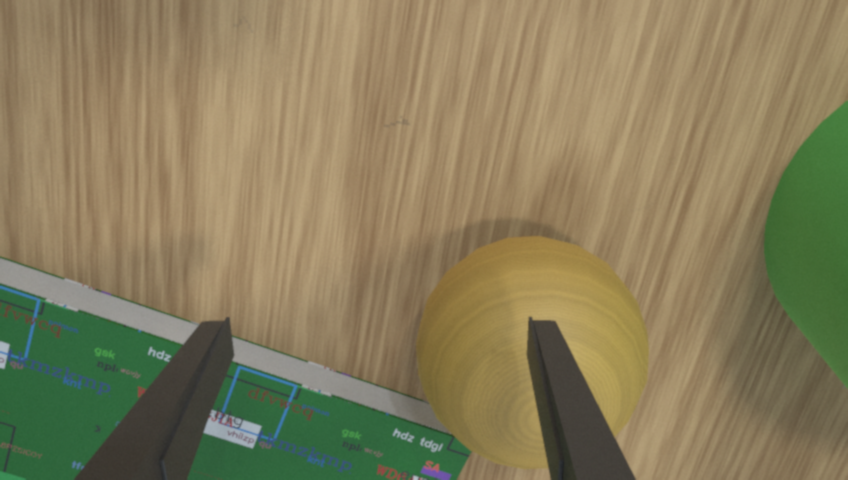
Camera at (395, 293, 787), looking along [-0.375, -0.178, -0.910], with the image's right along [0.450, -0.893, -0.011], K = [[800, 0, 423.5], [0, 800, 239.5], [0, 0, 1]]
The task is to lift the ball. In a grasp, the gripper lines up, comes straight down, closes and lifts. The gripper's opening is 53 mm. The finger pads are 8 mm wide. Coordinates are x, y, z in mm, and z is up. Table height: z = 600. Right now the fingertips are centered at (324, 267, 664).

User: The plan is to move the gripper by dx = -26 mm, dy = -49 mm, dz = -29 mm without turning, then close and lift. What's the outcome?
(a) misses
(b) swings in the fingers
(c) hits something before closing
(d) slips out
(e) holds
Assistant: d

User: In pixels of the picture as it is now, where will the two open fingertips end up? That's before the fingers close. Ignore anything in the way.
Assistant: (415, 437) and (640, 437)
